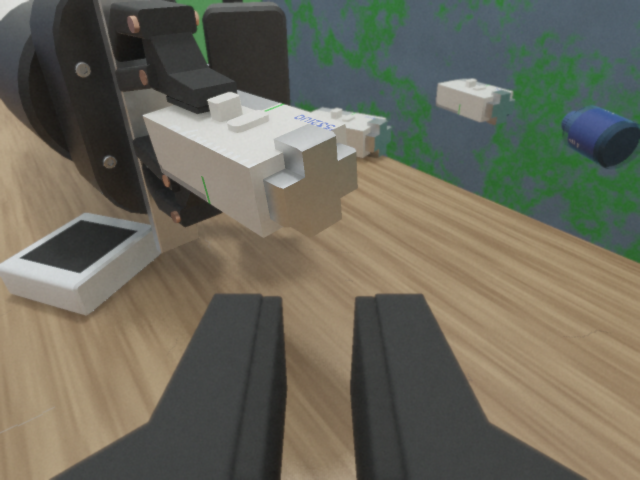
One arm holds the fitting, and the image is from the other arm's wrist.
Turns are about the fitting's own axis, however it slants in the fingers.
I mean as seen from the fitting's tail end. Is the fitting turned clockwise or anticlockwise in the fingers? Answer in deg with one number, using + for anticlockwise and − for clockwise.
-6
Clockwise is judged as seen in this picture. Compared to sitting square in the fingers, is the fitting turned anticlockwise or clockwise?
Anticlockwise
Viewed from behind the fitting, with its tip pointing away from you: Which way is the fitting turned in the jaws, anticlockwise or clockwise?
Clockwise
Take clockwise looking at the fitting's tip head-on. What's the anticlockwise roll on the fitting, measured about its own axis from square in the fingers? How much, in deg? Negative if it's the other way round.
6
